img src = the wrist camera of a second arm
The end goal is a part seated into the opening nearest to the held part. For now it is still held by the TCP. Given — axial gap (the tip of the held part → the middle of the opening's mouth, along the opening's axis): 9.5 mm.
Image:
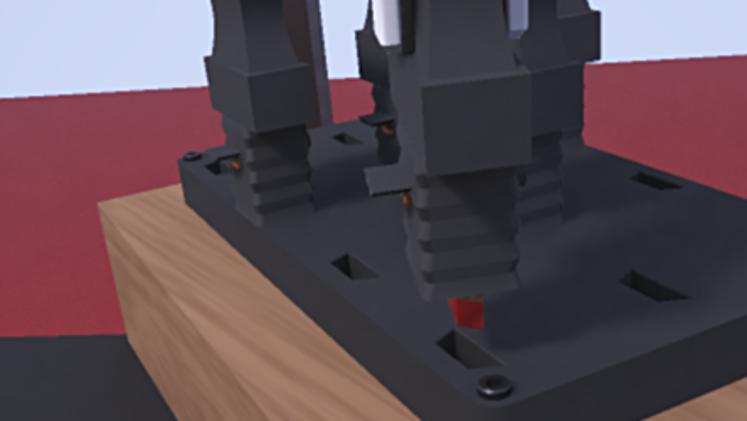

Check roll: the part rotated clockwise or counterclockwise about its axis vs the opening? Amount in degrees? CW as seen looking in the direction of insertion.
19 degrees clockwise
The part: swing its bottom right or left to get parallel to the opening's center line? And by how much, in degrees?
1 degree right
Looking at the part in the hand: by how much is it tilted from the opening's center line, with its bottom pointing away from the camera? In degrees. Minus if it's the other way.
7
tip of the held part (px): (462, 309)
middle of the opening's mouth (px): (465, 350)
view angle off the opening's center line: 61 degrees
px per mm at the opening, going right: 4.8
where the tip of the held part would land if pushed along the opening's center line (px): (465, 350)
